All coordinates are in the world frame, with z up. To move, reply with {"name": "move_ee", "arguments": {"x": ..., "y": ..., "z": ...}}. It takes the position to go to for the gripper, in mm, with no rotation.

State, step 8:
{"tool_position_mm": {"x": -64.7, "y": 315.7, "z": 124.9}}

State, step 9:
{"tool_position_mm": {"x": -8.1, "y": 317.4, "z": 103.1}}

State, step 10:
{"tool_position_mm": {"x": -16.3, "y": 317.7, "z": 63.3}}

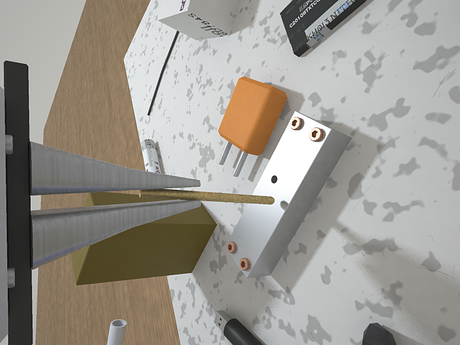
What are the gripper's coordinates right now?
{"x": -16.3, "y": 317.7, "z": 63.3}
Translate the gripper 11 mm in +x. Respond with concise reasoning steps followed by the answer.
Now at {"x": -16.3, "y": 317.7, "z": 63.3}
Move by {"x": 11.0, "y": 0.0, "z": 0.0}
x: -16.3 + 11.0 = -5.3
y: 317.7 + 0.0 = 317.7
z: 63.3 + 0.0 = 63.3
Answer: {"name": "move_ee", "arguments": {"x": -5.3, "y": 317.7, "z": 63.3}}
